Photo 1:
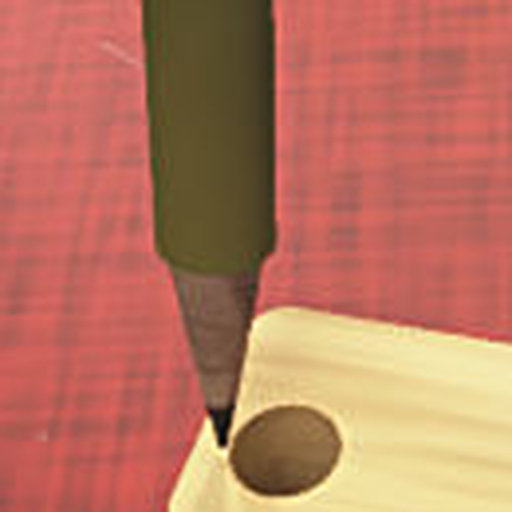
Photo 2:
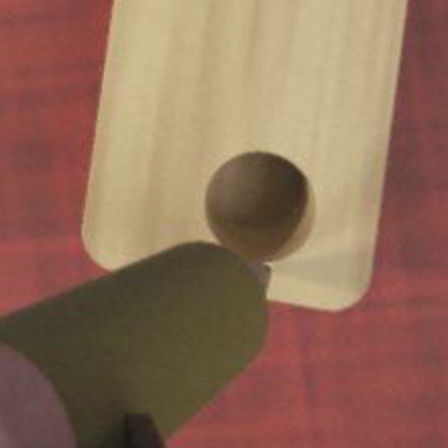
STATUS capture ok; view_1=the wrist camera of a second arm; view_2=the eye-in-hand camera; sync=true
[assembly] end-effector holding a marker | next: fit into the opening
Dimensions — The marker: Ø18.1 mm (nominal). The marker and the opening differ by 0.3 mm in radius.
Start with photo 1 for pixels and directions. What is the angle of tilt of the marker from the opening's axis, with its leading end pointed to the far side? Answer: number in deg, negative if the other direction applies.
-11.4

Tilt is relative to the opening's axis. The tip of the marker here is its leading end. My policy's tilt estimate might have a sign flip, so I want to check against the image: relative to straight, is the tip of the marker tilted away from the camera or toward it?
The tip is tilted toward the camera.

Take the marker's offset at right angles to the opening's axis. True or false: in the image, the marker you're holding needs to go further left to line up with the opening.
False

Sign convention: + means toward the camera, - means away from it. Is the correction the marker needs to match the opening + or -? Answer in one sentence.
The correction is +.
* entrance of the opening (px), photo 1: [285, 450]
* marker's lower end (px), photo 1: [222, 445]
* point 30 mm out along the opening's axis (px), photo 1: [254, 336]
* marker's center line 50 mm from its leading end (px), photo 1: [214, 186]
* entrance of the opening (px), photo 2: [260, 206]
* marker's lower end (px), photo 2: [266, 269]
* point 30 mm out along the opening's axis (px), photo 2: [270, 247]
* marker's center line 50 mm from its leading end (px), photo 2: [182, 322]
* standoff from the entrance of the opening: 1.6 mm
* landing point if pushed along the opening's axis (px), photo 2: [265, 267]
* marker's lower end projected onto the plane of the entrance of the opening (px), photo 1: [224, 450]
